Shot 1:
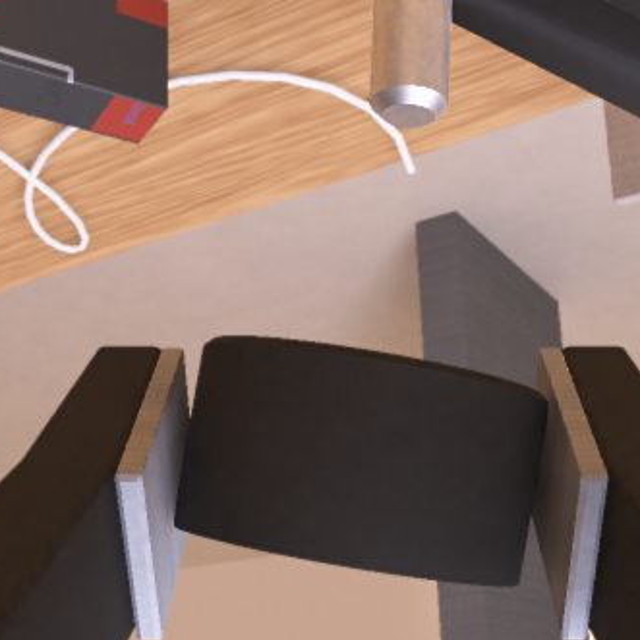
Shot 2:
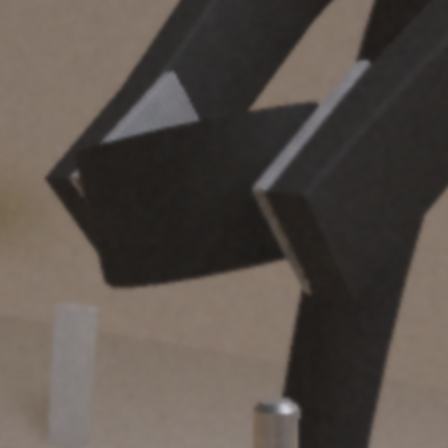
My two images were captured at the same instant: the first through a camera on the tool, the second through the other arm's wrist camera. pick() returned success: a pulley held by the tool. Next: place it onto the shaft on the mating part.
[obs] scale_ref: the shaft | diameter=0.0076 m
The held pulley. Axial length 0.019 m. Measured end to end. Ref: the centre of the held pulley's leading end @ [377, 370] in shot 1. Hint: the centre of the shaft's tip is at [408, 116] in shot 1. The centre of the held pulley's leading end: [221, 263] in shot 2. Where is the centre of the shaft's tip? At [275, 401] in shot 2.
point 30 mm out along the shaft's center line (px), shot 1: [395, 422]
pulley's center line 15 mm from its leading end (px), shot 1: [352, 514]
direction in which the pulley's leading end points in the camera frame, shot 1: [0.17, -0.99, 0.01]
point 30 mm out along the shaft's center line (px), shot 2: [275, 210]
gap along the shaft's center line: 23 mm
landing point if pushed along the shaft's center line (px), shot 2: [224, 410]
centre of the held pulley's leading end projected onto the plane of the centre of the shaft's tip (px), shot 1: [387, 158]
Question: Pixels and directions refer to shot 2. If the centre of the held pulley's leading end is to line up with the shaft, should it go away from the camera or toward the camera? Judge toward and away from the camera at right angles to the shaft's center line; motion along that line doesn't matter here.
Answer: away
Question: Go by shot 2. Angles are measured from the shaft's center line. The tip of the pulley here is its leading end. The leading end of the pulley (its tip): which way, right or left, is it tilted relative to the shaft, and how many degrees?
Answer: Right, 10°
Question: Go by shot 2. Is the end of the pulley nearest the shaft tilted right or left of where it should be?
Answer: right
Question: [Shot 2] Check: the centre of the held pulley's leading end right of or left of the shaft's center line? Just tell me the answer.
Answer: left
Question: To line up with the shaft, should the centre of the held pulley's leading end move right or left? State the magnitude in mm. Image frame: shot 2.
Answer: right, 8 mm
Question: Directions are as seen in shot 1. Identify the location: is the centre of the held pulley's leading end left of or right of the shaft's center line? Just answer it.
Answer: left
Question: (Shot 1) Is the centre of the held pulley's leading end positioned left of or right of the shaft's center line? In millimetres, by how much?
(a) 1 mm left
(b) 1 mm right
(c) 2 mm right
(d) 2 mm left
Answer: d
